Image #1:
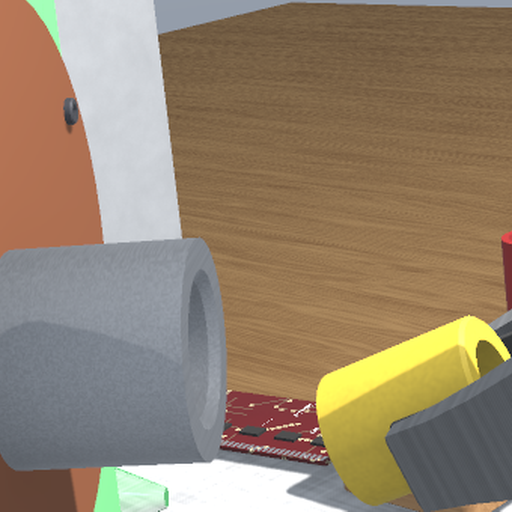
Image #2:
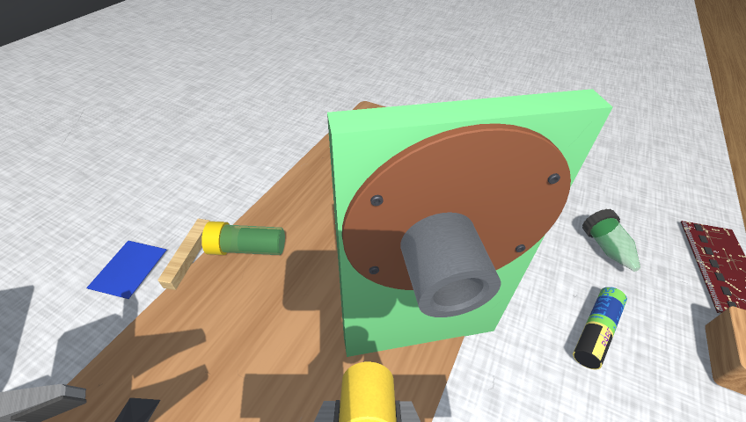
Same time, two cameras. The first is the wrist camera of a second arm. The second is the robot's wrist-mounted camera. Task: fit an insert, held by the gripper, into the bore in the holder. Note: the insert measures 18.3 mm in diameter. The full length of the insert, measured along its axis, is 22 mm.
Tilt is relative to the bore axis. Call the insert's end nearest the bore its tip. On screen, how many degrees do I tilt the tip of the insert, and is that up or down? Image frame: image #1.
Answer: 17.5°, up

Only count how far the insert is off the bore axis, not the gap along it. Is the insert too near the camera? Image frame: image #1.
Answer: Yes

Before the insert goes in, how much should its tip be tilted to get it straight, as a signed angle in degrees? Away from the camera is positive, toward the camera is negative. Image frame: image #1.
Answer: -18.7°

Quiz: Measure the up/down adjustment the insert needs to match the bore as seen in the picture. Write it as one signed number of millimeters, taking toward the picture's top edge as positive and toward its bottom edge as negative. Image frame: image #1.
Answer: +14.0 mm

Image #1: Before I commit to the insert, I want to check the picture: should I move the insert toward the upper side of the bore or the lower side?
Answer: Move it toward the upper side in the picture.
